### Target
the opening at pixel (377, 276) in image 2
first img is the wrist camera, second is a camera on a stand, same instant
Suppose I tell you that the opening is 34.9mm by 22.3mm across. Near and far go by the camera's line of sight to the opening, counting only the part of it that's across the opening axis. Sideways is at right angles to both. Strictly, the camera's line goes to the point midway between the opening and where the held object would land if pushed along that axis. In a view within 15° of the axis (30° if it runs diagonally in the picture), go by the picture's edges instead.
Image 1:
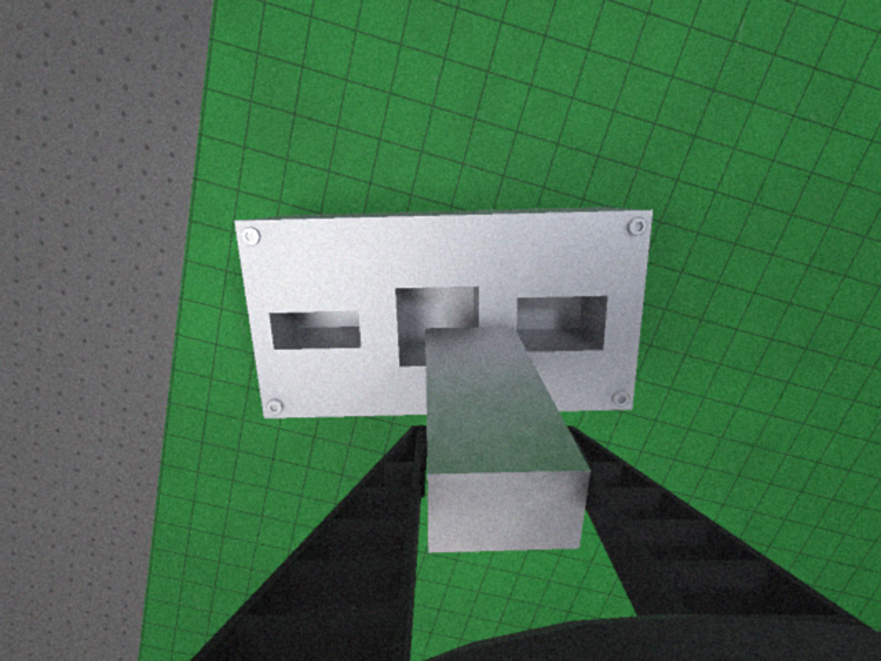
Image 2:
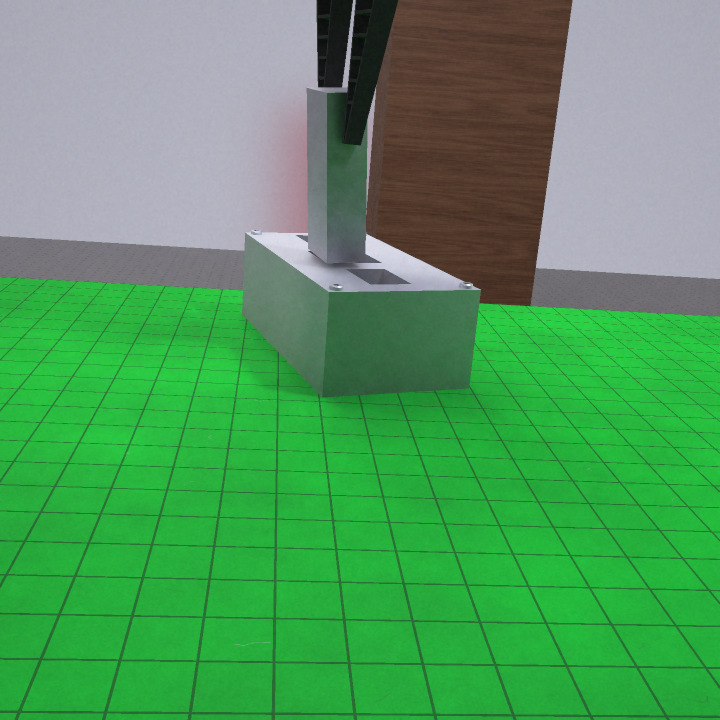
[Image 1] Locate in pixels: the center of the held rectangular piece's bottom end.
(469, 353)

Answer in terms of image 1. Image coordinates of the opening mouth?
(561, 324)

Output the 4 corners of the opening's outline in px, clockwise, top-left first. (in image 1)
(517, 297), (607, 295), (603, 350), (515, 352)

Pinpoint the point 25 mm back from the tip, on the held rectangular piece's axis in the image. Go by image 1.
(476, 382)

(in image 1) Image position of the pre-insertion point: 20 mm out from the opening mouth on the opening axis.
(575, 340)

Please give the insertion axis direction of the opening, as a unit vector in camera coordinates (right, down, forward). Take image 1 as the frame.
[0.00, -0.28, 0.96]

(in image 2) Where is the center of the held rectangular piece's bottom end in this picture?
(335, 254)

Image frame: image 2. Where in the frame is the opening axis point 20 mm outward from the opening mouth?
(381, 237)

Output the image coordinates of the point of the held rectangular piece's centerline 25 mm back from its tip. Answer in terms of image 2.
(336, 208)

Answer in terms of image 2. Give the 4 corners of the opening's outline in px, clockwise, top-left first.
(345, 269), (384, 268), (411, 284), (370, 284)

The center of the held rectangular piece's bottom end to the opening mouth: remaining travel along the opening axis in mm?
4 mm

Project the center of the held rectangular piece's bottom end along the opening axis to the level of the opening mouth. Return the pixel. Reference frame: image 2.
(335, 261)

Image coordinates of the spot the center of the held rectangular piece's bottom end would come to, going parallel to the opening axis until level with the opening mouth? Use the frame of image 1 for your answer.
(468, 349)

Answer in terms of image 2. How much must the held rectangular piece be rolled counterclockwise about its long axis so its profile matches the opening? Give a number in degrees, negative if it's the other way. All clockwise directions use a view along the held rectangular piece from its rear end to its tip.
1

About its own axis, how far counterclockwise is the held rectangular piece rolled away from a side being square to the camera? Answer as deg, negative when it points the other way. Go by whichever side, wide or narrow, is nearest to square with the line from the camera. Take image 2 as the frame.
19

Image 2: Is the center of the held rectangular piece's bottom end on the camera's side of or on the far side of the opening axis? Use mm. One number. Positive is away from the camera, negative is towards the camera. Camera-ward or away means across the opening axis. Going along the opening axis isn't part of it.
30

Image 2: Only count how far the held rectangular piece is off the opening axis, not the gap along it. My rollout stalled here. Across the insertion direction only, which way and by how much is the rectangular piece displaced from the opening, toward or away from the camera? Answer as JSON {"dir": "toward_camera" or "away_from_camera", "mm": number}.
{"dir": "away_from_camera", "mm": 30}

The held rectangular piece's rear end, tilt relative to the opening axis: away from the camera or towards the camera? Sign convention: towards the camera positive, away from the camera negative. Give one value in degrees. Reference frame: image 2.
4

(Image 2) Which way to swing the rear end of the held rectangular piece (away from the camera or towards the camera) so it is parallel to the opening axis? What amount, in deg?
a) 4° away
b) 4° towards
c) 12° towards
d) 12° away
a

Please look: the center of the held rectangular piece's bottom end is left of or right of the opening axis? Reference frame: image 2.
left

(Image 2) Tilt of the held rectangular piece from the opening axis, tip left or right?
right

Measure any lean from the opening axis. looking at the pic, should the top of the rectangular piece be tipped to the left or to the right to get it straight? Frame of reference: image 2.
right
